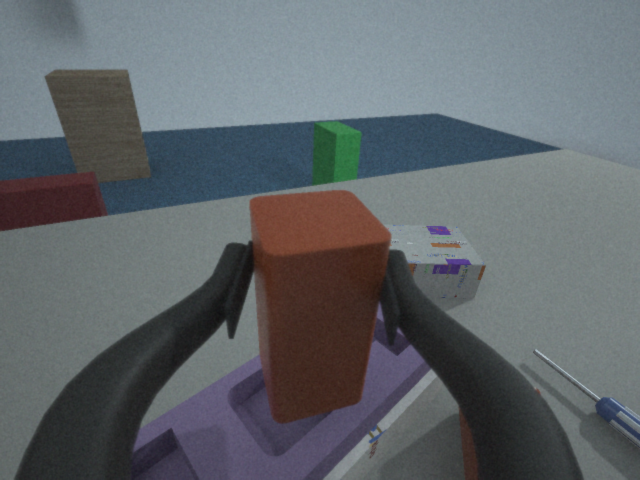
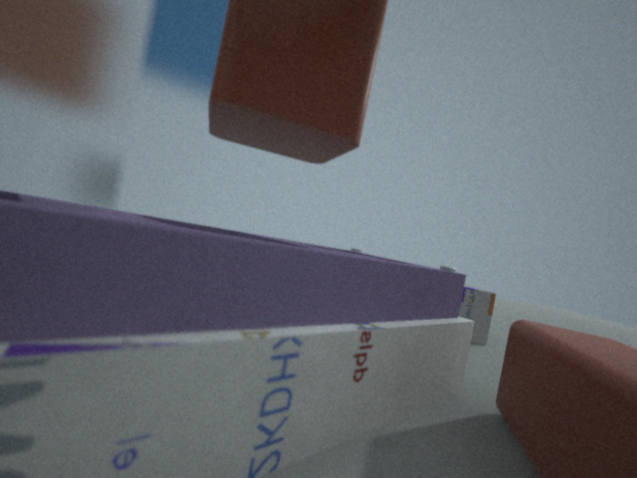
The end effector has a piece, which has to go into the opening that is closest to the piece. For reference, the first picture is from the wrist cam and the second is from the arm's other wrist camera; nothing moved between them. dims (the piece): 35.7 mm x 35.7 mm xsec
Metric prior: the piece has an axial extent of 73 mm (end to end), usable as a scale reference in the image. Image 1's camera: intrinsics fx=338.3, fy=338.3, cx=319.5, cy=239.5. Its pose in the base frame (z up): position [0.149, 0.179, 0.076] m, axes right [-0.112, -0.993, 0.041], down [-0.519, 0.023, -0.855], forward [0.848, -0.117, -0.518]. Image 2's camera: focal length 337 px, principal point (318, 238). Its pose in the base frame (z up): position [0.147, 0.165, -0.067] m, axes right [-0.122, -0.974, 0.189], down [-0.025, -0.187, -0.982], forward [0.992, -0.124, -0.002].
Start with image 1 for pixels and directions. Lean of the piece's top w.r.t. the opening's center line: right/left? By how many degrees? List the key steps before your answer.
Tip at (308, 373)
50 mm back along its center line: (312, 276)
If it were straight, that would be at (312, 276)
The difference has a component of 0.8 px right
At about 2.99 px/mm, that's 0.8 / 2.99 = 0.3 mm
Its top leans asin(0.3 / 50) = 0° that way
=> 0°

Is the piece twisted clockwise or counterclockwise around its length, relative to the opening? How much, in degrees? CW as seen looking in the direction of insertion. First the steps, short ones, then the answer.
Across its tip, its midline runs from (265, 383) to (348, 363)
Matched to the opening, that would run from (272, 399) to (339, 350)
So it's rolled about 25° clockwise
=> 25° clockwise

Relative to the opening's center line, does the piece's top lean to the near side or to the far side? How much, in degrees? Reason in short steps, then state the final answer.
If it were straight, the piece would be seen about 37° from end-on
It's seen about 37° from end-on
Its top leans 37 - 37 = 0°
=> 0°

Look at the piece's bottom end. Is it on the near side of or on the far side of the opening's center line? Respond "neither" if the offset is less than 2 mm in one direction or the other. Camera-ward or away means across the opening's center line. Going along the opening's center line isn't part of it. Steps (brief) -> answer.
Image 1: tip at (308, 373), opening at (282, 398)
Image 2: tip at (277, 139), opening at (221, 231)
Let g be the gap along the axis, d the offset away from image 1's camera, and s the offset to the right in image 1
s ≈ 11.4 mm
In image 1 it looks 8.4 mm out along the axis: 0.56 g + 0.83 d - 0.05 s = 8.4
In image 2 it looks 26.8 mm out along the axis: 1.0 g + 0.03 d - 0.01 s = 26.8
Solving: g = 27.1 mm, d = -7.5 mm
=> near side

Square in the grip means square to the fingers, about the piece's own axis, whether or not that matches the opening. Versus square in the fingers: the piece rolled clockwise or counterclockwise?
counterclockwise

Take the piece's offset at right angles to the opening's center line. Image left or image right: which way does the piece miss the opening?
Image right

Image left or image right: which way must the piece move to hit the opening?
Image left

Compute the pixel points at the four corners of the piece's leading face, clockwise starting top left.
(258, 348), (334, 333), (366, 401), (273, 426)

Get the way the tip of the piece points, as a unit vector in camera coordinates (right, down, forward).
[-0.05, 0.85, 0.52]

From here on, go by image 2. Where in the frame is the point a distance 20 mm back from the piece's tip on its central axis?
(291, 66)

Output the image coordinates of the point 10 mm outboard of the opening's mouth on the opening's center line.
(228, 196)

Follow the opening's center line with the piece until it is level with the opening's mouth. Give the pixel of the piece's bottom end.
(258, 238)

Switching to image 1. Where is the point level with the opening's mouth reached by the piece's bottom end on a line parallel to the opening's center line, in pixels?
(307, 412)

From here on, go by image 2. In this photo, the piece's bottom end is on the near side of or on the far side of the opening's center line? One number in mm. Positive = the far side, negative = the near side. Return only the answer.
-9.1

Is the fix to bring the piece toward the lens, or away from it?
Away from the lens, 9.1 mm.
